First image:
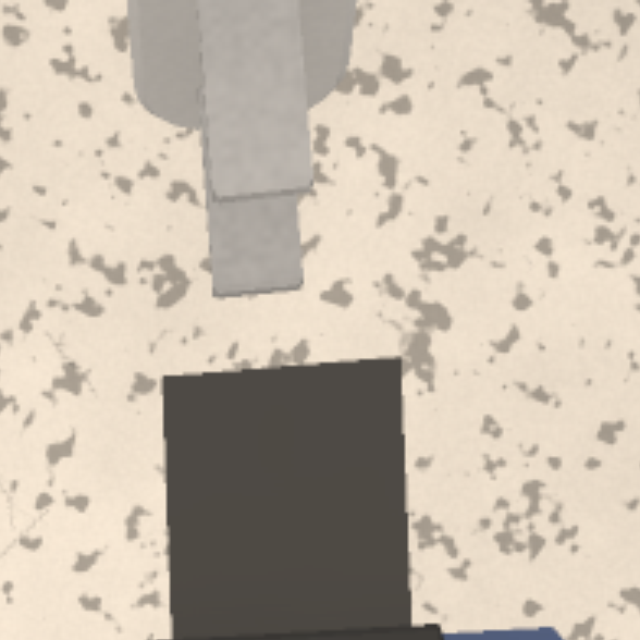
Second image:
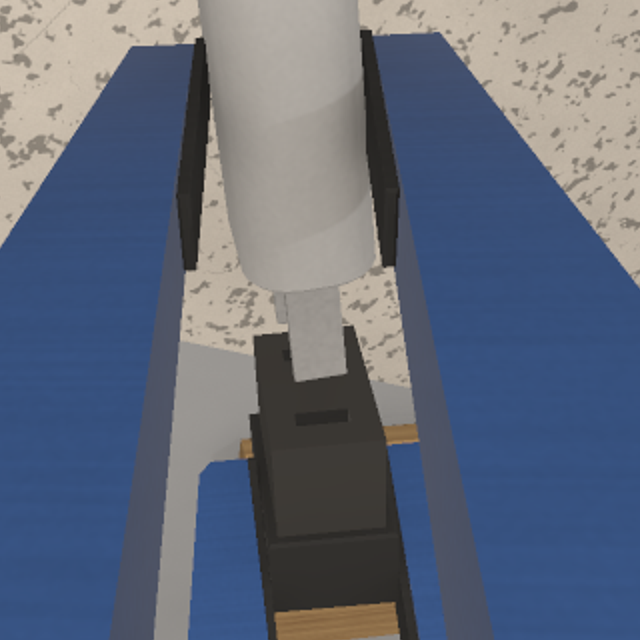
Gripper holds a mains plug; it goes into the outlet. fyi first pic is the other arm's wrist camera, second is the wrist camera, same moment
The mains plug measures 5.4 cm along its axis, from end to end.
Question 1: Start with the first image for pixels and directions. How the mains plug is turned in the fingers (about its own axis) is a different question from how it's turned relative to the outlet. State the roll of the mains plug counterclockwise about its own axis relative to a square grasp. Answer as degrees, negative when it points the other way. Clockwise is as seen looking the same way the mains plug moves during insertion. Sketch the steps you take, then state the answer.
Across its leading end, its midline runs from x=213, y=251 to x=308, y=241
Square in the fingers, that would run from x=213, y=255 to x=307, y=237
So it's rolled about 9° counterclockwise
=> 9
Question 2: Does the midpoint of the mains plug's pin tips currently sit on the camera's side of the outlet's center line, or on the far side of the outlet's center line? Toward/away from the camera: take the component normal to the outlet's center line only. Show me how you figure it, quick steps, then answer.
The first image: leading end at x=260, y=246, outlet at x=282, y=420
The second image: leading end at x=310, y=346, outlet at x=315, y=384
Let g be the gap along the axis, d the offset away from the first image's camera, and s the offset to the right in the first image
s ≈ -1.0 mm
In the first image it looks 11.3 mm out along the axis: 0.96 g - 0.29 d = 11.3
In the second image it looks 4.7 mm out along the axis: 0.72 g + 0.68 d + 0.09 s = 4.7
Solving: g = 10.5 mm, d = -4.1 mm
=> Camera's side
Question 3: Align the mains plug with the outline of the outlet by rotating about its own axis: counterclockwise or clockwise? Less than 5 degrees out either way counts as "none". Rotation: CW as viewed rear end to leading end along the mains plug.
none
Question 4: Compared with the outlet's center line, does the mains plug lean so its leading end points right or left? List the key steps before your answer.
Leading end at x=260, y=246
10 mm back along its center line: x=249, y=108
If it were straight, that would be at x=254, y=98
The difference has a component of 5.9 px left
At about 15.07 px/mm, that's 5.9 / 15.07 = 0.4 mm
Its rear end leans asin(0.4 / 10) = 2° that way, so its leading end points right
=> Right
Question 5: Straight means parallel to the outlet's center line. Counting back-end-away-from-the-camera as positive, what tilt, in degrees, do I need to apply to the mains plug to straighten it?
-6 degrees
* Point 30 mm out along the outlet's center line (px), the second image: x=307, y=202
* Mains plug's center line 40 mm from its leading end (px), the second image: x=278, y=52
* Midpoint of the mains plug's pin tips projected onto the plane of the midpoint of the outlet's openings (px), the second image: x=312, y=406
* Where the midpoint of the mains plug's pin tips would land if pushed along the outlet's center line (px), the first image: x=266, y=403
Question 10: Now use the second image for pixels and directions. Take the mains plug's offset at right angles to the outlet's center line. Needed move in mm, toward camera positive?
-4.3 mm
